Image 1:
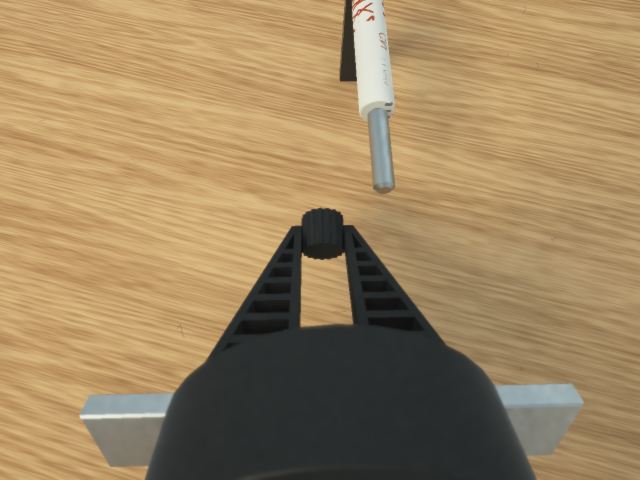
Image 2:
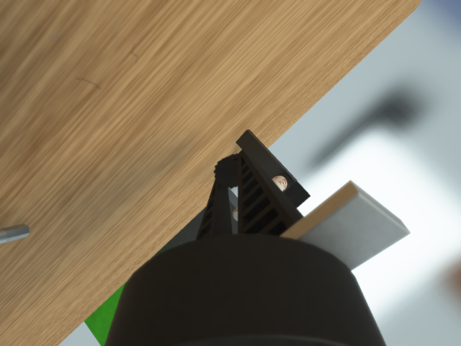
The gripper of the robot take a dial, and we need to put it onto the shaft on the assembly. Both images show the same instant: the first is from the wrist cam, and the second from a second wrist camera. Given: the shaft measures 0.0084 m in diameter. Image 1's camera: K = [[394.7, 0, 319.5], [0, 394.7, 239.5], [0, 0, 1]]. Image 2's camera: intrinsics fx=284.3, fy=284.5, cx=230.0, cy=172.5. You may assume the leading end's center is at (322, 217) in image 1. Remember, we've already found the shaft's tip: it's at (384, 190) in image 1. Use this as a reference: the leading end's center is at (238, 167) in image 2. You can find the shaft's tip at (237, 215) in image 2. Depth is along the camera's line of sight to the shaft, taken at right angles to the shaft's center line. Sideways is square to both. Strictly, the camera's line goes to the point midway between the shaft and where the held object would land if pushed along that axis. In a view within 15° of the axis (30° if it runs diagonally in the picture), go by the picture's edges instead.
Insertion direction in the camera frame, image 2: [0.42, -0.18, 0.89]
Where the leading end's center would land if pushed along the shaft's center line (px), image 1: (322, 214)
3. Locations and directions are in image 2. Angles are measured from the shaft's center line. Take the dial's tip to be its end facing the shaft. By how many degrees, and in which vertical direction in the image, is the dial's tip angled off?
4° up
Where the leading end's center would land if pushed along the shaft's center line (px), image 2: (239, 167)
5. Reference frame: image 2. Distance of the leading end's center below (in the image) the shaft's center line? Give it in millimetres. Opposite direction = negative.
-25.4
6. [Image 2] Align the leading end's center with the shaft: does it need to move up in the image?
No
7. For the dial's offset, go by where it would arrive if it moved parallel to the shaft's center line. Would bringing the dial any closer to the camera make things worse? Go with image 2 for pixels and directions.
Yes
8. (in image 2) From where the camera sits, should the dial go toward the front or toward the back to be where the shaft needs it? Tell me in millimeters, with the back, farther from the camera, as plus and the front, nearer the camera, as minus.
+18.1 mm
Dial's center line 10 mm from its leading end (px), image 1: (323, 239)
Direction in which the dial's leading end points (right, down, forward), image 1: [-0.02, -0.91, 0.42]
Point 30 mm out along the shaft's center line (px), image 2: (215, 232)
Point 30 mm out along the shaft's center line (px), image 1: (391, 266)
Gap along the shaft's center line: 1.6 mm
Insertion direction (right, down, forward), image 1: [-0.02, -0.93, 0.36]
